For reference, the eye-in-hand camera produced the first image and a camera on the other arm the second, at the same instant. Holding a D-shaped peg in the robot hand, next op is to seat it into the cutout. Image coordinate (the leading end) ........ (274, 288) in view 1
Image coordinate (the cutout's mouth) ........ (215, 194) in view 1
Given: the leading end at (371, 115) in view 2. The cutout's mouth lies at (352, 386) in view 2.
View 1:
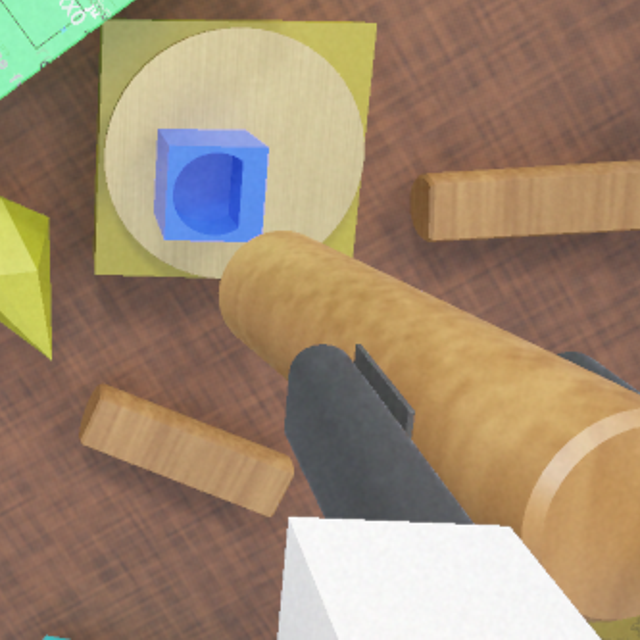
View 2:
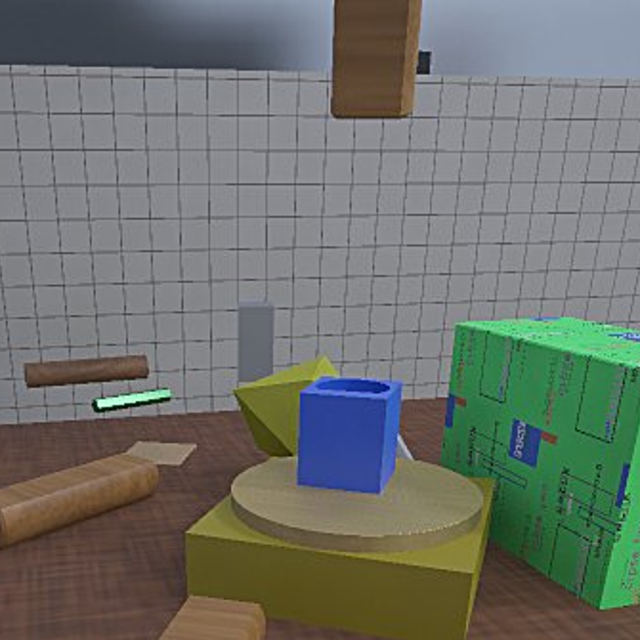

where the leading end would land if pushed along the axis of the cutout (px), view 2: (354, 385)
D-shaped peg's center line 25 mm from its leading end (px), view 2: (377, 13)
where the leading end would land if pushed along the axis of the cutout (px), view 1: (207, 193)
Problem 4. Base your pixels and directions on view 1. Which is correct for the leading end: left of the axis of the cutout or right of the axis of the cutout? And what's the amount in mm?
left, 2.3 mm
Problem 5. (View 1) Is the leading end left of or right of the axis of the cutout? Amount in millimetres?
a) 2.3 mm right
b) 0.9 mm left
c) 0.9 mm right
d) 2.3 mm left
d
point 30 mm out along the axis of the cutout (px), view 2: (358, 293)
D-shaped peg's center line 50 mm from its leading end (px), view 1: (443, 398)
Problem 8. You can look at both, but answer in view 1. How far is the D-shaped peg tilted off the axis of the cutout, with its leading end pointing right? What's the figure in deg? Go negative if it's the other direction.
-13
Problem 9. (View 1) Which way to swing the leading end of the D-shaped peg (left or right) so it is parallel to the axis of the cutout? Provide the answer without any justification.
right
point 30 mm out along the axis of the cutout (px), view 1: (235, 221)
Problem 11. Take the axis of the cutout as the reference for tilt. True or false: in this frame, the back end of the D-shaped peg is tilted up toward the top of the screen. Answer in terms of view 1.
True
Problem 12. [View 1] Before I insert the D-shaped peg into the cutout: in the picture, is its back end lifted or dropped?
Lifted
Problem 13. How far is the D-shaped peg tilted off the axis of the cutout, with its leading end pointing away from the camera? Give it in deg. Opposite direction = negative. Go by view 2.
13
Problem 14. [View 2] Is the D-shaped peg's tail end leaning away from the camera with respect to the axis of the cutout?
no
